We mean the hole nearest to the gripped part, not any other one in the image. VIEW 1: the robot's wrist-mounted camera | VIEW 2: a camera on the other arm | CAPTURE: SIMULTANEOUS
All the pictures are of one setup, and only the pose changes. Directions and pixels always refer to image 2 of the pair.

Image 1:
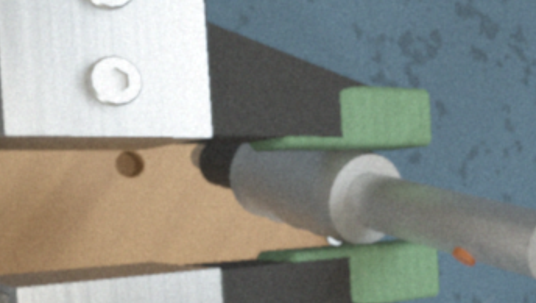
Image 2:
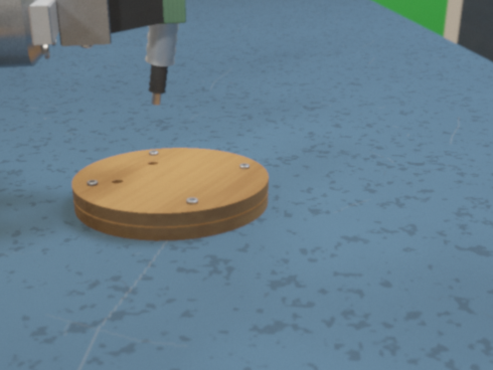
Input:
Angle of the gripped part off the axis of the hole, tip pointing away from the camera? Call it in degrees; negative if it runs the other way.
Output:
11

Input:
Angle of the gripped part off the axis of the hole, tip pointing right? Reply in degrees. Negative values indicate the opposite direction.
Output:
-8

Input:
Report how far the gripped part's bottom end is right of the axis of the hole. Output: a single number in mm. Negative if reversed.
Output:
2
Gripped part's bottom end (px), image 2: [155, 103]
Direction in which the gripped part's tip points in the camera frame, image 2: [-0.14, 0.83, 0.53]

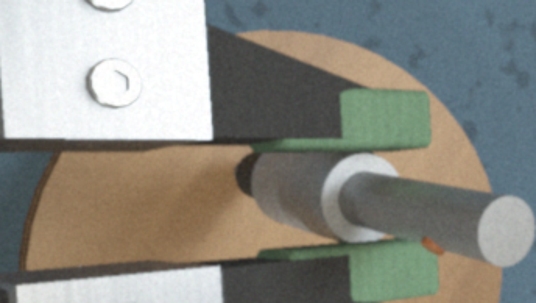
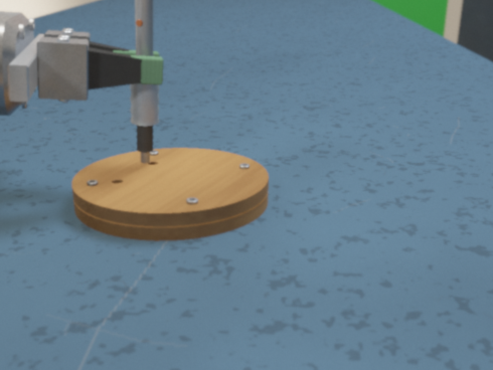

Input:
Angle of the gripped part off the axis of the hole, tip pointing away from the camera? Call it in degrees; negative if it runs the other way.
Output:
6

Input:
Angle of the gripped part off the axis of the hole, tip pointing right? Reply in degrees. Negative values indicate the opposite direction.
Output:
-3

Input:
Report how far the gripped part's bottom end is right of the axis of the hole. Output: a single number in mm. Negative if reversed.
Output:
-3

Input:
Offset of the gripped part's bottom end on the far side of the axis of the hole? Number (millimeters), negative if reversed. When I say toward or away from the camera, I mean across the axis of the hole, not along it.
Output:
-2
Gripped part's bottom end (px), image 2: [145, 161]
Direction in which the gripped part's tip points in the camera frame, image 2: [-0.05, 0.88, 0.47]

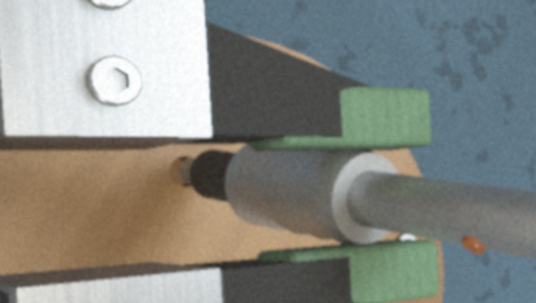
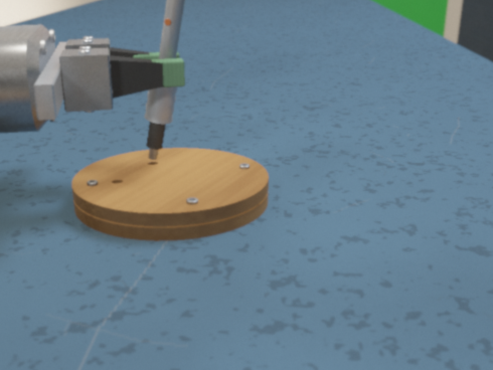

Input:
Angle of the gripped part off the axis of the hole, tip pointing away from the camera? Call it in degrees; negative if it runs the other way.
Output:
7

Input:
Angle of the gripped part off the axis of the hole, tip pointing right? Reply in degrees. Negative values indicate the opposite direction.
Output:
-11

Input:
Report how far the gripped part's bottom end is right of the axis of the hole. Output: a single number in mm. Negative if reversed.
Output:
0

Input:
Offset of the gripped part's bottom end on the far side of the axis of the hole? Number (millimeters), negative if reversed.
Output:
0
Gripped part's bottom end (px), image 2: [152, 158]
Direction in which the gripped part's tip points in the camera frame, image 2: [-0.18, 0.86, 0.48]
